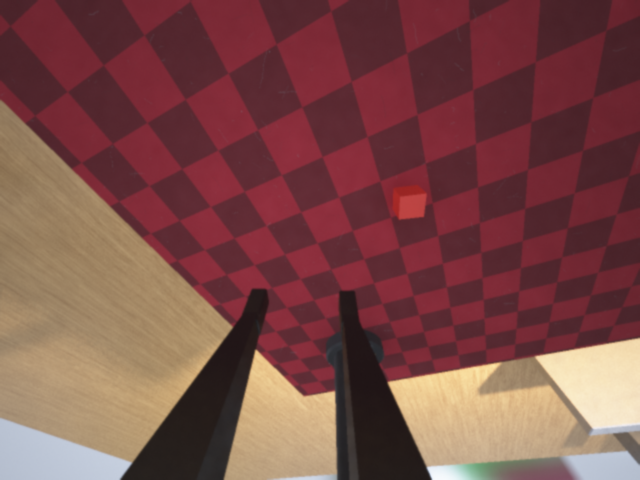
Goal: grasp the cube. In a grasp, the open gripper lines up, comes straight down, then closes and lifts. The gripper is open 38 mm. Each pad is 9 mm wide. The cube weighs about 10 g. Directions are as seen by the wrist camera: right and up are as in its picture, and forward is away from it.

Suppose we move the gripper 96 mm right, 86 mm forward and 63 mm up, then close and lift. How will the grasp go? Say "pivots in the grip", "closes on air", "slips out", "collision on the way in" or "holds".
holds

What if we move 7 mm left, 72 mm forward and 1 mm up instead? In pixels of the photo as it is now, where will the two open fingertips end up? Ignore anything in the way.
(279, 273) and (323, 274)

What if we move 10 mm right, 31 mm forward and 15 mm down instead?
(294, 306) and (349, 308)
